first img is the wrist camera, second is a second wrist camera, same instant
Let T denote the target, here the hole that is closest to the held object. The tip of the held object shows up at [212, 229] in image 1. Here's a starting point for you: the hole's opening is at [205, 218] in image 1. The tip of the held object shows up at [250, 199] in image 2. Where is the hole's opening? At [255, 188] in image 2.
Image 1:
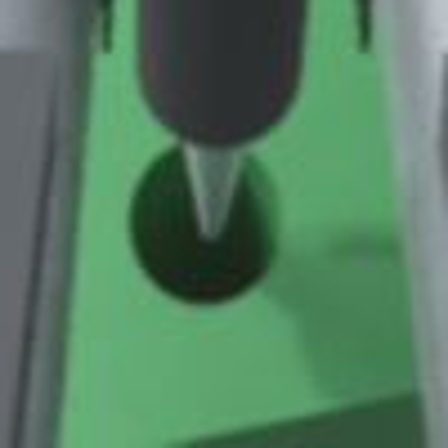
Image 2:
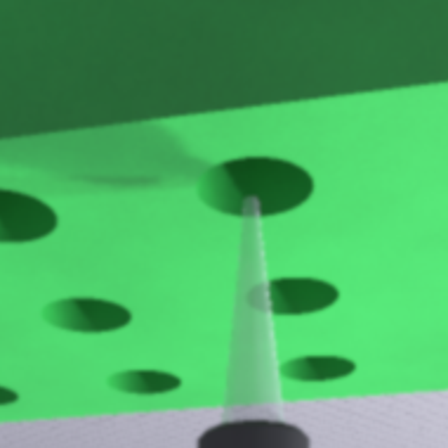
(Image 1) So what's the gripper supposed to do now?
It's lined up and straight, so push it straight in.
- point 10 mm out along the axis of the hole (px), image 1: [207, 172]
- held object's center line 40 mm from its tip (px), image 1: [221, 25]
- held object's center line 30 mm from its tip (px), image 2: [253, 414]
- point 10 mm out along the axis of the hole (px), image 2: [255, 260]
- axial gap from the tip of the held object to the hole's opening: 3 mm
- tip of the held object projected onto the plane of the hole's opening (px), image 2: [250, 180]
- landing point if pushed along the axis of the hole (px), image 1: [211, 241]
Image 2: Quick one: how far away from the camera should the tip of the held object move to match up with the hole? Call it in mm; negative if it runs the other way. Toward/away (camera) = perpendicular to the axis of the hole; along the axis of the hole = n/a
+2
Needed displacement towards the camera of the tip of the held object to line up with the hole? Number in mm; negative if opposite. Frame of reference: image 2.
-2
